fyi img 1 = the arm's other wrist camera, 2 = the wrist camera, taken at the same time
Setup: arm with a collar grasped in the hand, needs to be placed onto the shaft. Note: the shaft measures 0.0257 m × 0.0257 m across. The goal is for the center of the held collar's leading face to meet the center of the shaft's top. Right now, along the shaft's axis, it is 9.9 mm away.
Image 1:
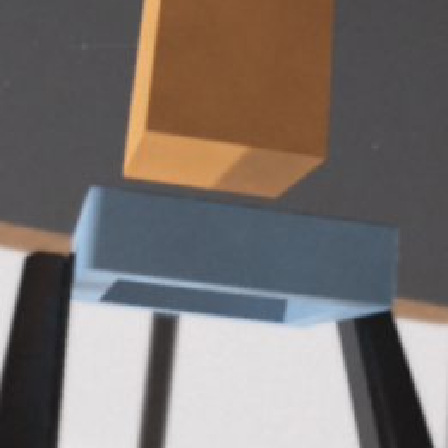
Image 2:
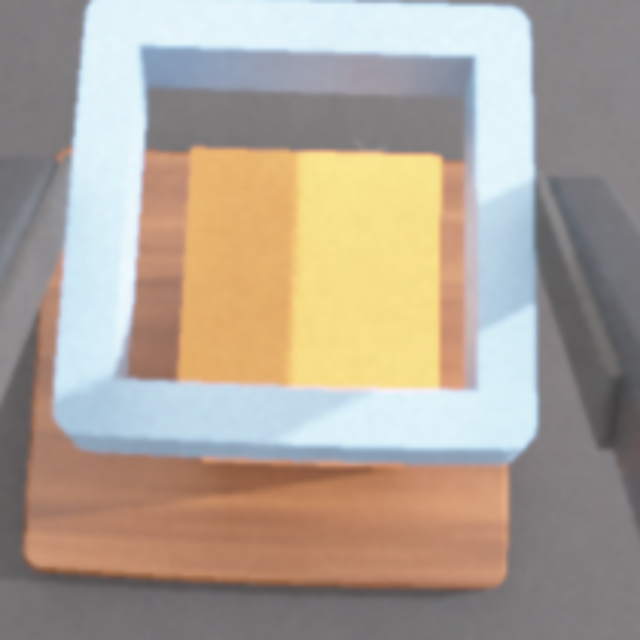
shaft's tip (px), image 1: [217, 167]
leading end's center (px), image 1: [218, 233]
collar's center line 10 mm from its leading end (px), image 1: [212, 299]
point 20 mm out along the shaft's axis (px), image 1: [204, 299]
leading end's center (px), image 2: [300, 245]
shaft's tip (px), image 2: [311, 272]
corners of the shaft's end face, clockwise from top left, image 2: [191, 148], [439, 156], [438, 401], [177, 393]
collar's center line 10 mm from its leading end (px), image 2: [301, 215]
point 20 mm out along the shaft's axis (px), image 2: [315, 216]
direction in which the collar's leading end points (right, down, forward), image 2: [-0.01, 0.42, 0.91]
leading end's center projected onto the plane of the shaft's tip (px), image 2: [299, 271]
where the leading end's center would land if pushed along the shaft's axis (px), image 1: [224, 169]
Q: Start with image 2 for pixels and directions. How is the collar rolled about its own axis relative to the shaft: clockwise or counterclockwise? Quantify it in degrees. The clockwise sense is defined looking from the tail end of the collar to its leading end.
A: 0 degrees
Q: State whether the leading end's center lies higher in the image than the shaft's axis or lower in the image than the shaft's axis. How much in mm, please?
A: higher, 0.1 mm
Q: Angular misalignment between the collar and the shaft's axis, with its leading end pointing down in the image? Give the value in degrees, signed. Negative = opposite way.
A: 0
